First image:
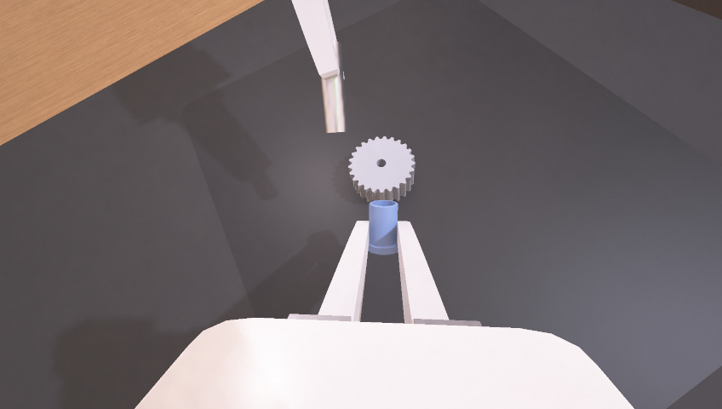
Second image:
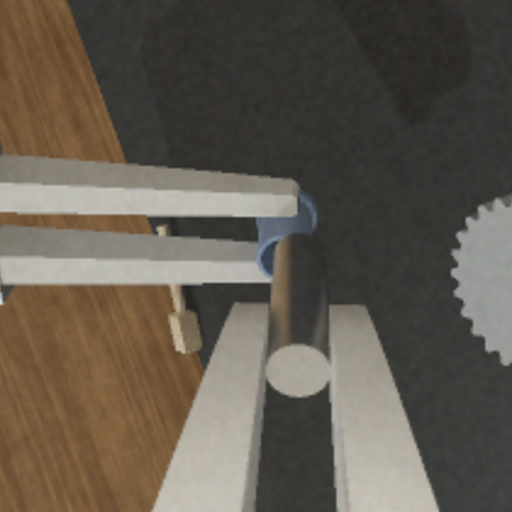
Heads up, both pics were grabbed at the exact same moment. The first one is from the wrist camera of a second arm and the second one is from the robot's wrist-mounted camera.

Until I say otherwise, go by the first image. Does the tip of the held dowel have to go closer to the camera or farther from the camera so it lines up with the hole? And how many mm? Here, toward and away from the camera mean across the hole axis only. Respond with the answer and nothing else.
6.6 mm closer

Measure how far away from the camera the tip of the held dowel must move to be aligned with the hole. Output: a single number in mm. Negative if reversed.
-6.6

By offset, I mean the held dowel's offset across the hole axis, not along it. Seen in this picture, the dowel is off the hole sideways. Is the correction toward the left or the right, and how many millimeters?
Toward the right, 25.5 mm
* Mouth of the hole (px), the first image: (383, 203)
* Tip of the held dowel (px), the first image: (336, 132)
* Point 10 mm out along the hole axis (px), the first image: (383, 185)
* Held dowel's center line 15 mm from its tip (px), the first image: (334, 103)
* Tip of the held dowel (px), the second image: (300, 255)
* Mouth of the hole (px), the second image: (284, 259)
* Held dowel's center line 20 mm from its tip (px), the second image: (299, 302)
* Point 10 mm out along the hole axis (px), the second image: (283, 279)
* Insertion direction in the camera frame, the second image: [0.08, -0.55, 0.83]
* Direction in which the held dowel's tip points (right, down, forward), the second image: [0.08, -0.50, 0.86]
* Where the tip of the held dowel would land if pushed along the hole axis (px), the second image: (301, 178)
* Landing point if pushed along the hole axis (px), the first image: (338, 200)
